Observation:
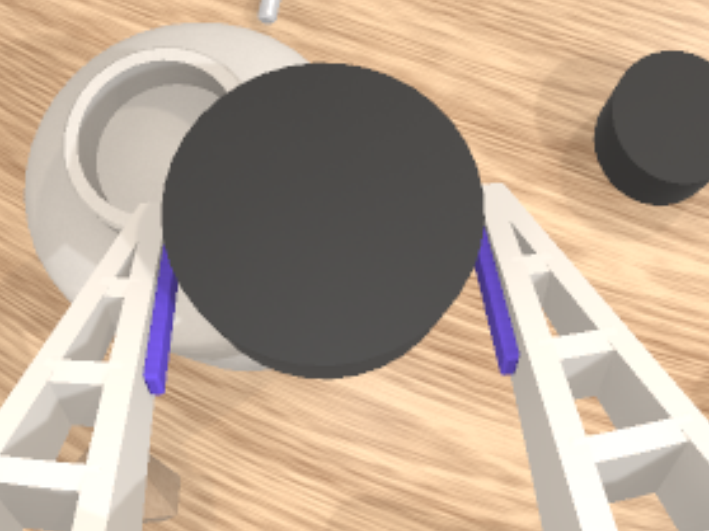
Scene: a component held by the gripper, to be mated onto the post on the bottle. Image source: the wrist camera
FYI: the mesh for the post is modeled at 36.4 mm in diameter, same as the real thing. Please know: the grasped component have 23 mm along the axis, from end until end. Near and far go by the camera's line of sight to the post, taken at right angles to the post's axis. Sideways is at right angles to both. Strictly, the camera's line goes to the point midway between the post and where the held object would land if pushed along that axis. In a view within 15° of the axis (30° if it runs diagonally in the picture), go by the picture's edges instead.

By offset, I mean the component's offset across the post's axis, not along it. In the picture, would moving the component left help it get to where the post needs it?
Yes

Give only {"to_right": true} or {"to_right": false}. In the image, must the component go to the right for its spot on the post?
{"to_right": false}

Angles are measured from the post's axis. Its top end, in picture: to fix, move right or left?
left

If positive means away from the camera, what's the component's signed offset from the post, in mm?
-33.4 mm

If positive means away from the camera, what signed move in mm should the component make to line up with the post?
+33.4 mm

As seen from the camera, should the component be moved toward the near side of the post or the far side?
far
